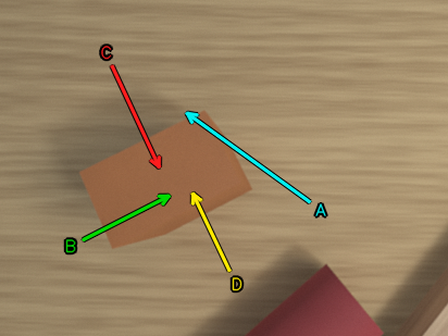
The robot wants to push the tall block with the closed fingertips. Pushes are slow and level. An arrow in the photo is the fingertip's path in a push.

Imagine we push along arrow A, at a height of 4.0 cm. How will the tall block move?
It slides, and turns counterclockwise by about 60° (seen from above).
